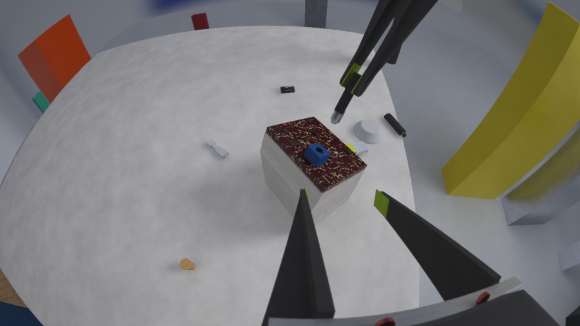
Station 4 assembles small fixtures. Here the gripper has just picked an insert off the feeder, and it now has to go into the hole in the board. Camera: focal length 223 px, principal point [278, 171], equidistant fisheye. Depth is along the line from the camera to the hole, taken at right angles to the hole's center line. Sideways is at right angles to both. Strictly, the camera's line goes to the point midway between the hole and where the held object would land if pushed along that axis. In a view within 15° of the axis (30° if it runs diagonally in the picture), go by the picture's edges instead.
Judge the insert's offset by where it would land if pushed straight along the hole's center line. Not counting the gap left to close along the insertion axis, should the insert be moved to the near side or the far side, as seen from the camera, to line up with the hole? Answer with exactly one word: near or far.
far
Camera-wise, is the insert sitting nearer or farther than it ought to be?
nearer
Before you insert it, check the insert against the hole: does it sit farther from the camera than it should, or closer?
Closer
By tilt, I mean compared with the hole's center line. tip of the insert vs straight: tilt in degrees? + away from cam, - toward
-8°
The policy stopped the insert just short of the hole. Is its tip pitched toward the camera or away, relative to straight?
Its tip is pitched toward the camera.
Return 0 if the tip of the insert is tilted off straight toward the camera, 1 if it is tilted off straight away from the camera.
0
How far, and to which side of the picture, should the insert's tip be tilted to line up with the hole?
3° to the right
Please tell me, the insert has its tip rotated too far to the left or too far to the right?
Too far to the left.
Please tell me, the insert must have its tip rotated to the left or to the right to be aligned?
To the right.
